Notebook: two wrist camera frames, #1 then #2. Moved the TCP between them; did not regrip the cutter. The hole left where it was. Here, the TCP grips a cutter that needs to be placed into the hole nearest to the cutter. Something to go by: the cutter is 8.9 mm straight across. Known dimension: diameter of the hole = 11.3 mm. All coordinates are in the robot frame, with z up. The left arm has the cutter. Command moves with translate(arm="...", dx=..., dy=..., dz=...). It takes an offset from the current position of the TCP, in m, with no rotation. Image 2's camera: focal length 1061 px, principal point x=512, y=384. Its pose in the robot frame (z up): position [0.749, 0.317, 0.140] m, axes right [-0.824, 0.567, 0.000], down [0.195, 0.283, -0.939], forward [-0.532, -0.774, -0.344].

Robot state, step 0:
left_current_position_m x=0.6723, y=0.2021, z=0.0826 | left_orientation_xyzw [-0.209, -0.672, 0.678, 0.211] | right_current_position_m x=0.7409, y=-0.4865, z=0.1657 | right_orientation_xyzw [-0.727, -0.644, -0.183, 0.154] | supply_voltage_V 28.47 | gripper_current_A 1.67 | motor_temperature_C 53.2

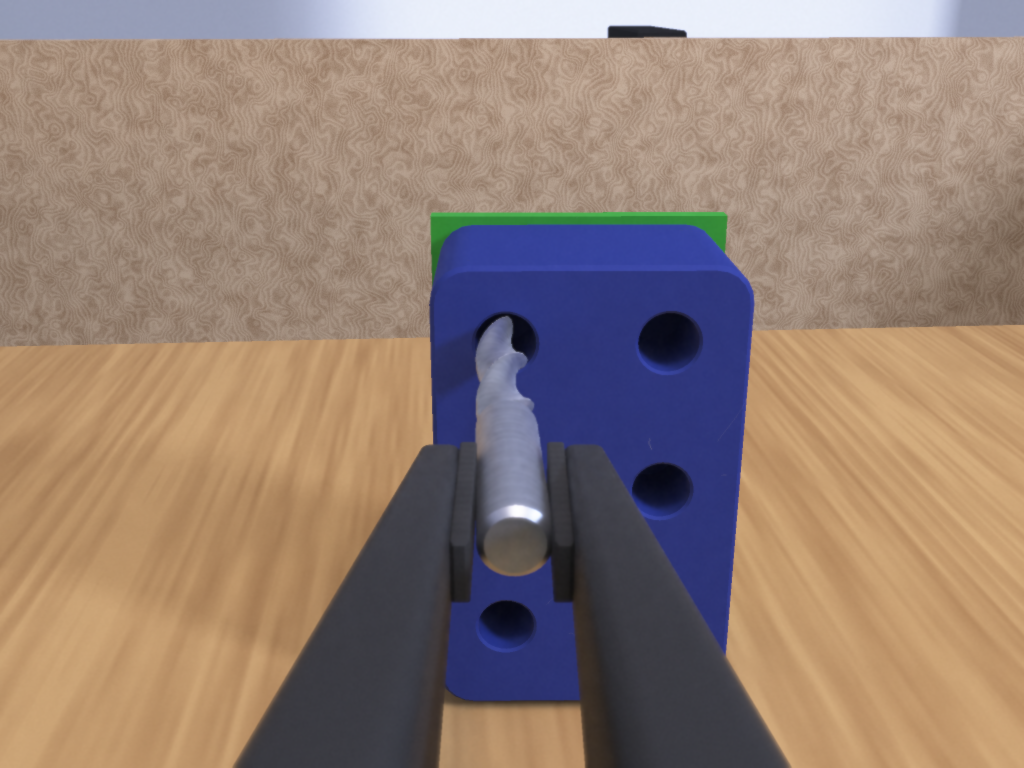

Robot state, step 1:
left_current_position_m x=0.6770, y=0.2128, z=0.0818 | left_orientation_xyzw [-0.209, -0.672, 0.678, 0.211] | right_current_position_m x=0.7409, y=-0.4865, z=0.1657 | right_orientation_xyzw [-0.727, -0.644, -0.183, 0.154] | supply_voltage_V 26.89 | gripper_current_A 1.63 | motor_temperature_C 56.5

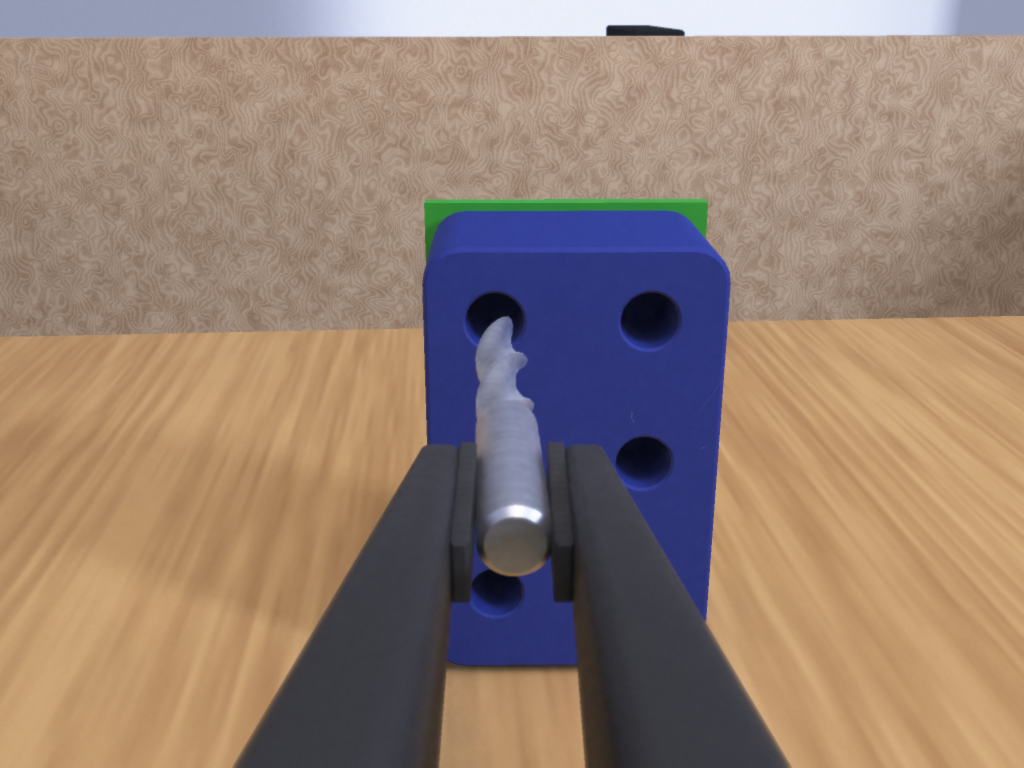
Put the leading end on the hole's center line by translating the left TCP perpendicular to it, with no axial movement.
translate(arm="left", dx=0.0008, dy=-0.0005, dz=-0.0004)
